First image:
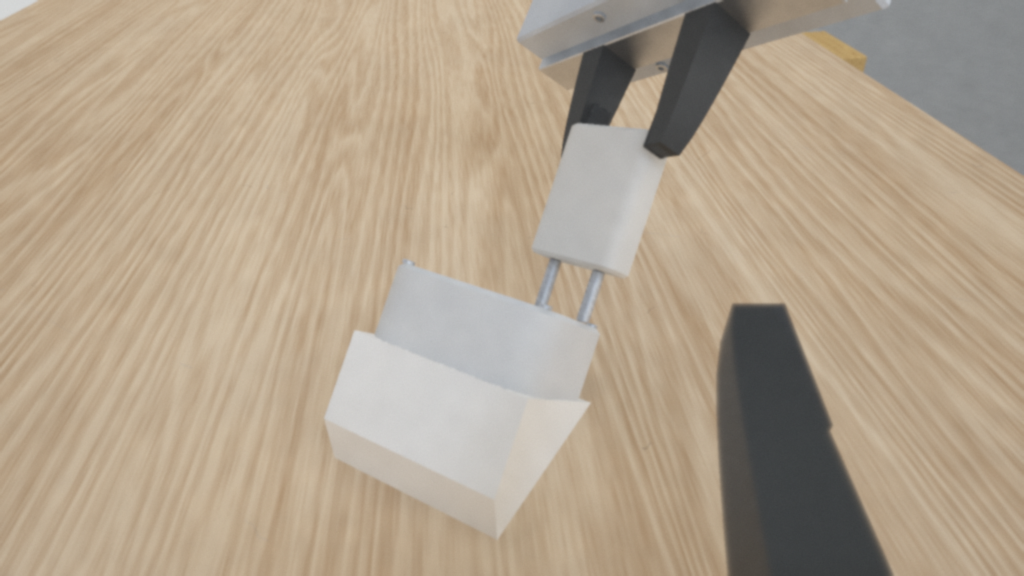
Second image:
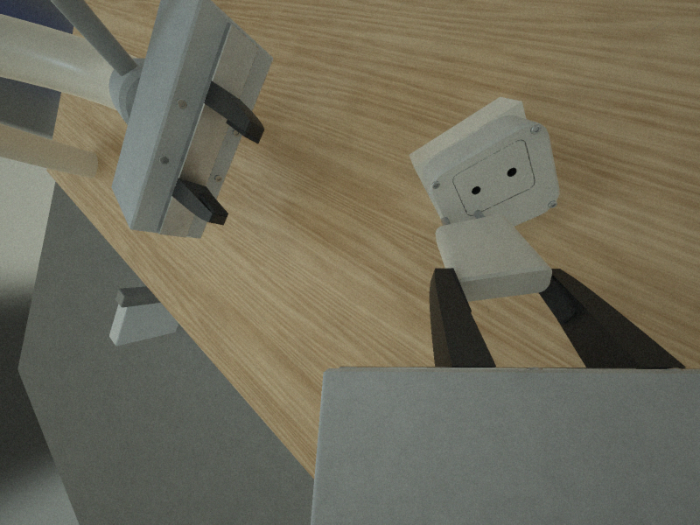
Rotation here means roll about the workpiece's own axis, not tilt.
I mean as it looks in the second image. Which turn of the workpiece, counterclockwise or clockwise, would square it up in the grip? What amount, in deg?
clockwise, 17.0 degrees
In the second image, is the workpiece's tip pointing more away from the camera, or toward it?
away
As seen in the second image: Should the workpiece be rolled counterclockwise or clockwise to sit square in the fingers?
clockwise
